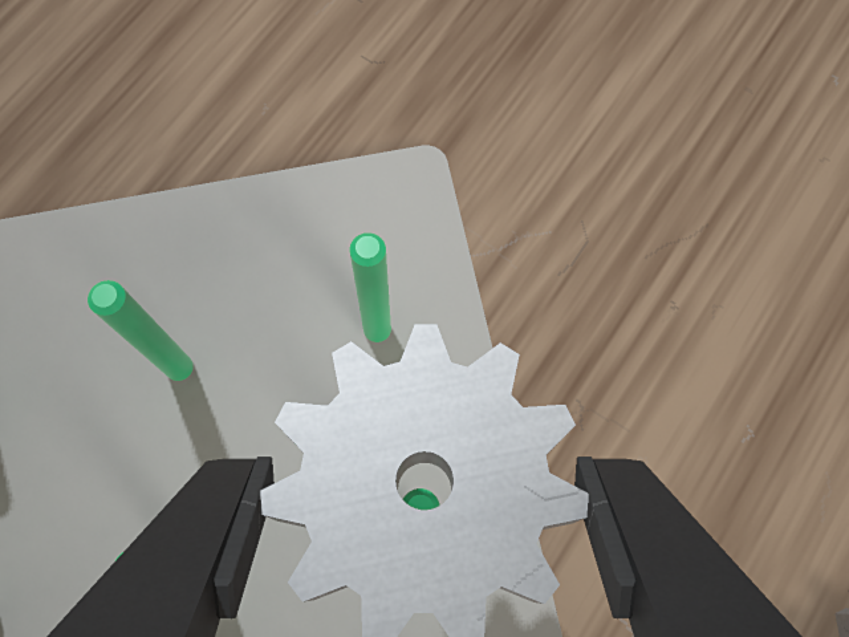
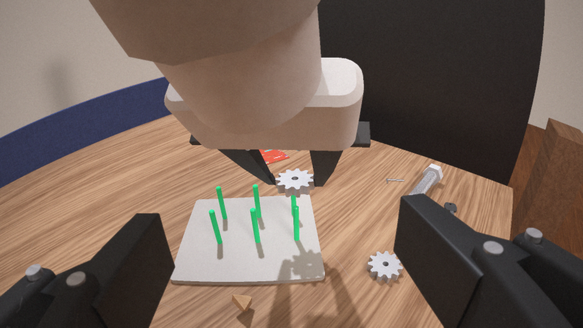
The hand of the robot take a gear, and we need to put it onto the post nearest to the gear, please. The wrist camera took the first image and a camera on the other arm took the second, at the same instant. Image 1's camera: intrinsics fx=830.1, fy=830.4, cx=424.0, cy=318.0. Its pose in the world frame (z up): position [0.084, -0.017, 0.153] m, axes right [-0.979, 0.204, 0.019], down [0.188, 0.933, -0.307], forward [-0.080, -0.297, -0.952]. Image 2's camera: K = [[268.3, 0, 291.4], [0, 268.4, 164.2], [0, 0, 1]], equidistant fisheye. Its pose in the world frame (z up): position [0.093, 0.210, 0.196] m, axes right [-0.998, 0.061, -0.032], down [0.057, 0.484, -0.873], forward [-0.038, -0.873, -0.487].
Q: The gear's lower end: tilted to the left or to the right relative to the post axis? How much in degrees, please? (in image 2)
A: Right, 1°
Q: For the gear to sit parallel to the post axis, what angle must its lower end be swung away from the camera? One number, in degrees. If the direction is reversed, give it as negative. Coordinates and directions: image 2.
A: 0
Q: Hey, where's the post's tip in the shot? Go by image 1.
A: [420, 508]
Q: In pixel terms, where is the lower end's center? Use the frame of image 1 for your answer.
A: [424, 489]
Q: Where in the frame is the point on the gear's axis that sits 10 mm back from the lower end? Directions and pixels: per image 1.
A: [424, 480]
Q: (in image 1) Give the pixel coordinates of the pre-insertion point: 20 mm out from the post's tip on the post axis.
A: [422, 495]
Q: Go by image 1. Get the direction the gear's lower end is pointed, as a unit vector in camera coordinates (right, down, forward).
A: [0.00, 0.31, 0.95]
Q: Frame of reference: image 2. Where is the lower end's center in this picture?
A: [295, 186]
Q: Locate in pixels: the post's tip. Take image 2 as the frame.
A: [295, 206]
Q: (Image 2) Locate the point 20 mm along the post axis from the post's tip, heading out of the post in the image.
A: [295, 192]
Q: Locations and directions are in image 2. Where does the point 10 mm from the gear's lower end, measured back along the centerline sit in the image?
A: [294, 178]
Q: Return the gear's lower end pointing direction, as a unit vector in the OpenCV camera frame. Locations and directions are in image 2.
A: [0.05, 0.87, 0.48]
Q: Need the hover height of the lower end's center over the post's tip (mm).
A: 27.0 mm
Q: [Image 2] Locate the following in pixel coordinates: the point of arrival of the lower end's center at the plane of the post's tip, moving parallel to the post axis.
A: [295, 206]
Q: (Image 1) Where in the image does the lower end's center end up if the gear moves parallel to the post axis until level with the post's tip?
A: [421, 507]
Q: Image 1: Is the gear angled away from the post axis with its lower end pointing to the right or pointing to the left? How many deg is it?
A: Right, 1°
